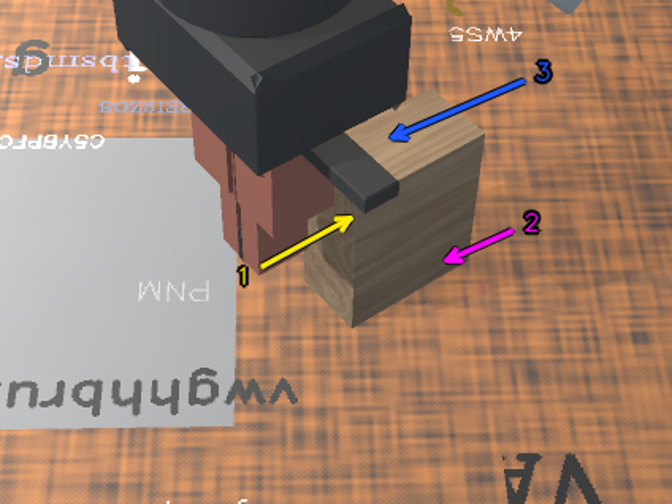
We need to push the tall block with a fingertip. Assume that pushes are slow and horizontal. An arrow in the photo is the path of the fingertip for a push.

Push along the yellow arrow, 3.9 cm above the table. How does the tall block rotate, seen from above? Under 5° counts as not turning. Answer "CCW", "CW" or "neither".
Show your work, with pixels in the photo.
The push goes from (262, 266) to (350, 218).
In the photo, it goes mostly right.
The center of mass is at (390, 210). Projected to the push's height, it's at (391, 196).
The push's line passes through the center of mass.
Pushing right, through the center of mass, slides it with almost no turn.
Answer: neither
